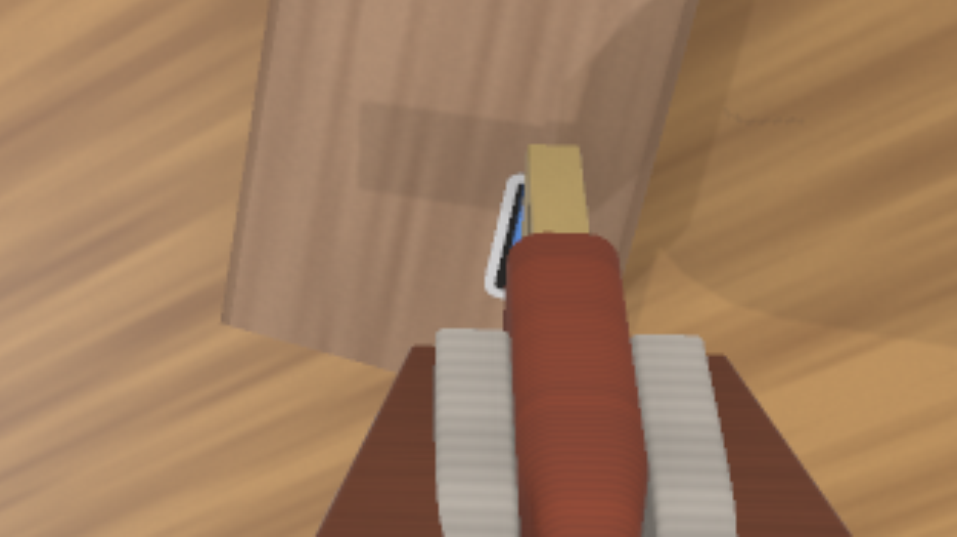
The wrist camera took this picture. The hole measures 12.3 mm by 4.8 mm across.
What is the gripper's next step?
Tilt the gripped part's tail end 10.2° to the left, pivoting on its tip. Twist it 7.7° clockwise, as seen from its tail end. Shift the gripped part 0.9 mm to the left and 7.3 mm further from the camera. Then push it straight in.
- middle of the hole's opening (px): (531, 242)
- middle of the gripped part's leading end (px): (549, 199)
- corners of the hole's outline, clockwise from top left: (518, 181), (571, 195), (544, 301), (493, 287)
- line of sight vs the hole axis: 41.2°
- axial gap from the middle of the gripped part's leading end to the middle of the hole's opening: 2.7 mm
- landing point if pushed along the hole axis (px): (552, 178)
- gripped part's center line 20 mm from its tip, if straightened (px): (519, 376)
